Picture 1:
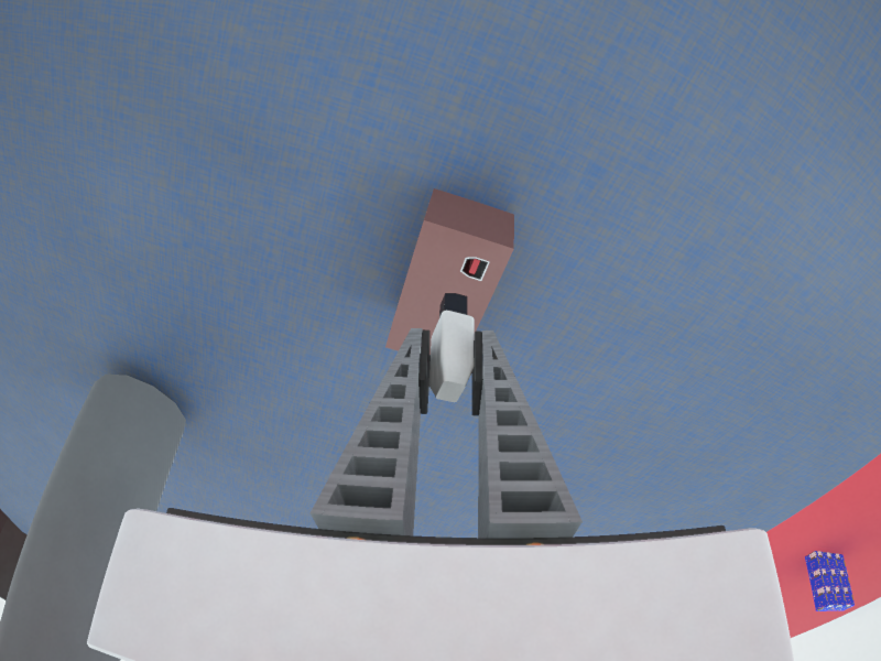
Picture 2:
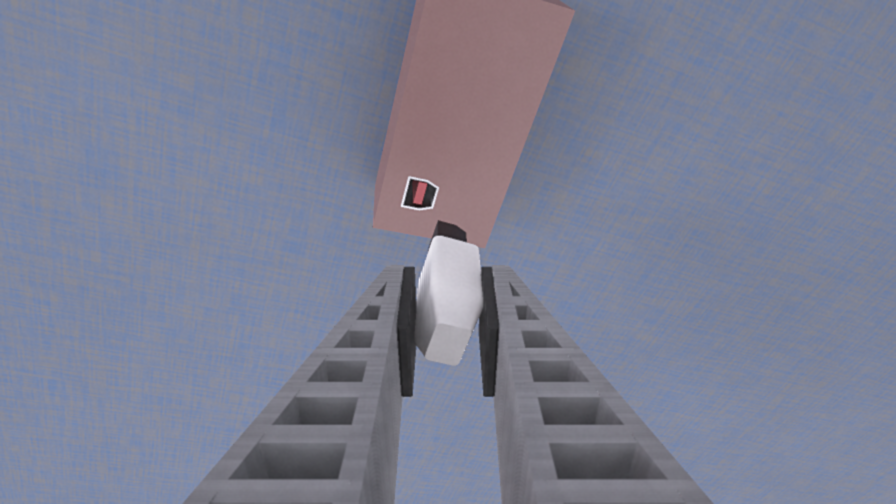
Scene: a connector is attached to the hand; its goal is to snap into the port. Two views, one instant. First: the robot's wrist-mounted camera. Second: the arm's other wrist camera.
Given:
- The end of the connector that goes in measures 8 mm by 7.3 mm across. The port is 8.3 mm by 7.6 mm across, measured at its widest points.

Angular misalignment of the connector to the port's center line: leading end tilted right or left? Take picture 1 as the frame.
left

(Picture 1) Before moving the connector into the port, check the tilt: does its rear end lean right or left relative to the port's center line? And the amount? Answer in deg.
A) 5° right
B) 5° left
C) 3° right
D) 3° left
A

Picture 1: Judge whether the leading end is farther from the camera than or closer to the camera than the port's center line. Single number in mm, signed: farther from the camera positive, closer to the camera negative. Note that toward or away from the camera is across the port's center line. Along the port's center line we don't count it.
0

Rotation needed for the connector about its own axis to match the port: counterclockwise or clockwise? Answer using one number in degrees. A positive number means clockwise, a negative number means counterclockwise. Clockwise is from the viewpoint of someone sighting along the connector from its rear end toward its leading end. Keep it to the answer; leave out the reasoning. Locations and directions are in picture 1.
-1

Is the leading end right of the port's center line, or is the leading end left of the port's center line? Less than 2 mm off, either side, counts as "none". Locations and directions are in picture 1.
left

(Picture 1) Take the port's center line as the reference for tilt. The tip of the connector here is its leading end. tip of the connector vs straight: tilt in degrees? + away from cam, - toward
-3°

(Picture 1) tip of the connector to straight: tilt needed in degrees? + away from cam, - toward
+3°

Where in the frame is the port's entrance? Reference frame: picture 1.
(474, 267)

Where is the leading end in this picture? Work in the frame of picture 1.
(453, 301)

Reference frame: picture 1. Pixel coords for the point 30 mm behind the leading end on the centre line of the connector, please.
(451, 371)

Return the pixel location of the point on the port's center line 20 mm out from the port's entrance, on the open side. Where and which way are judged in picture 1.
(469, 302)

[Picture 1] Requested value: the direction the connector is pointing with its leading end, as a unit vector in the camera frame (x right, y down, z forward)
[0.04, -0.72, 0.70]

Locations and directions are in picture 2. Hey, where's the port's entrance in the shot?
(420, 194)

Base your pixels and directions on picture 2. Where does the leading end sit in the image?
(447, 237)

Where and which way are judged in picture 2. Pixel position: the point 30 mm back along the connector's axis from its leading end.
(447, 318)

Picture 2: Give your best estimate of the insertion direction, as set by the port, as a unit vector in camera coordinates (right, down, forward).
[-0.09, -0.57, 0.82]

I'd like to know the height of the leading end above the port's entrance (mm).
21 mm

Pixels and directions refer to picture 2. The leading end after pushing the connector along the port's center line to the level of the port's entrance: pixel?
(441, 195)

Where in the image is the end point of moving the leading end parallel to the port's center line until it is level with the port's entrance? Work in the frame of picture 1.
(459, 265)
